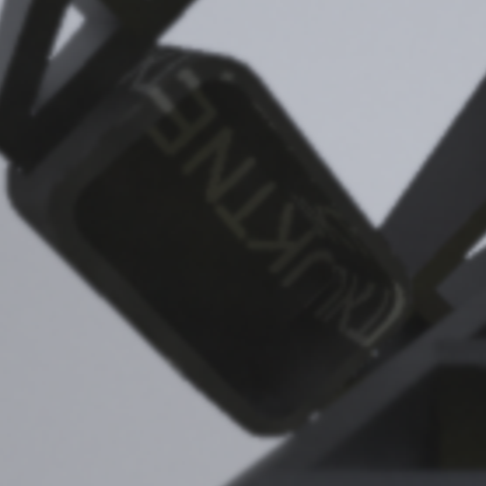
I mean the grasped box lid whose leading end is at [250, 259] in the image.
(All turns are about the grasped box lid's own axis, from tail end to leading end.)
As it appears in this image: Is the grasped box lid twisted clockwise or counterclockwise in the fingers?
clockwise
